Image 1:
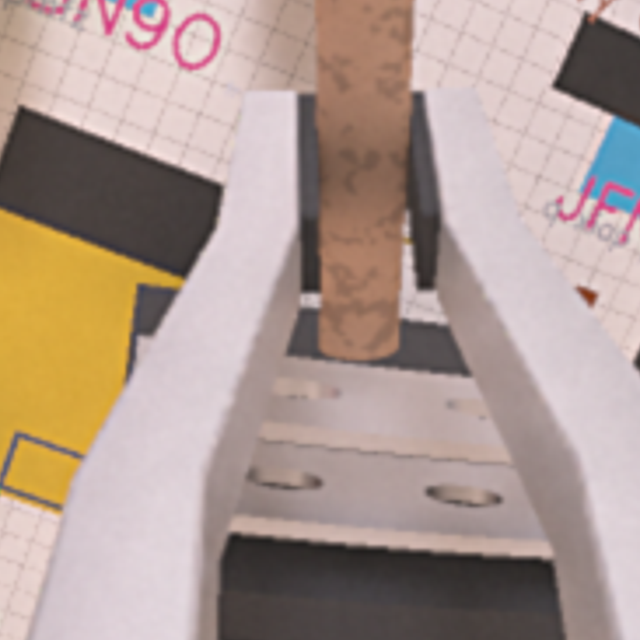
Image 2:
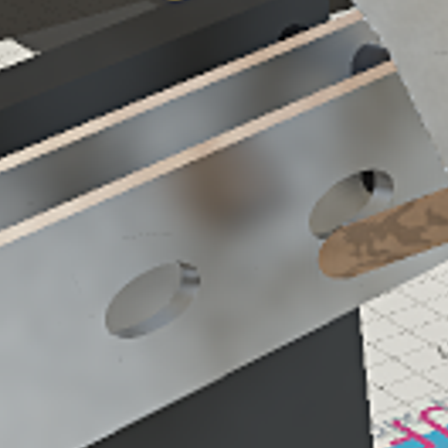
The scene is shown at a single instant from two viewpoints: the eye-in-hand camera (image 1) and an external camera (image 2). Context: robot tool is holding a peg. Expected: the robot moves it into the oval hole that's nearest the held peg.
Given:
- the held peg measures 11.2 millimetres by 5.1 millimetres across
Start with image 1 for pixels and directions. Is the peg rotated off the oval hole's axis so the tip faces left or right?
Right
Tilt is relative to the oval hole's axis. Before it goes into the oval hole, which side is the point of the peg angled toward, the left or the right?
It's angled toward the right.
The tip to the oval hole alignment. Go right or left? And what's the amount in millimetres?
Left, 7.3 mm
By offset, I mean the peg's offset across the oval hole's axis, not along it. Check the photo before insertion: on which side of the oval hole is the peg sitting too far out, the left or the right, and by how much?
The right, 7.3 mm
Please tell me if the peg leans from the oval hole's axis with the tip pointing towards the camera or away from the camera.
Away
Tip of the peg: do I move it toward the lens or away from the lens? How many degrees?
Toward the lens, 27.6°
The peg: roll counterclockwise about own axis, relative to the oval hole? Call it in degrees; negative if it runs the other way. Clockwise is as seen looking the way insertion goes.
-2.7
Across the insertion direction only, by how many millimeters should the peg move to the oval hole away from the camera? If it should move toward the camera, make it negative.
-2.1 mm
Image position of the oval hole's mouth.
(299, 388)
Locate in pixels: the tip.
(359, 346)
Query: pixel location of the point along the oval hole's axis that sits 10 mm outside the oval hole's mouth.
(311, 324)
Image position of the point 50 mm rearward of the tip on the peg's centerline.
(364, 54)
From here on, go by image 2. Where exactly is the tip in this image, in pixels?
(350, 250)
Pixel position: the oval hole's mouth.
(351, 204)
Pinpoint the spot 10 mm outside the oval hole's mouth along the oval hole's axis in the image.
(419, 225)
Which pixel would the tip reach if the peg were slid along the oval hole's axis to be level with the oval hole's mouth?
(301, 234)
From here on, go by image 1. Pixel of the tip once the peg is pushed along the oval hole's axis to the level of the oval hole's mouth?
(349, 392)
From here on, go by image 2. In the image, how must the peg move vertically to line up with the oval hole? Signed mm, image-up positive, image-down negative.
+4.6 mm
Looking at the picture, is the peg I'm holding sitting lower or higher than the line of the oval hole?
lower
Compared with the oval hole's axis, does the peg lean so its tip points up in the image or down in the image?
Down
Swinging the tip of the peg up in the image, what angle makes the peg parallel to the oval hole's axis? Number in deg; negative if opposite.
28.4
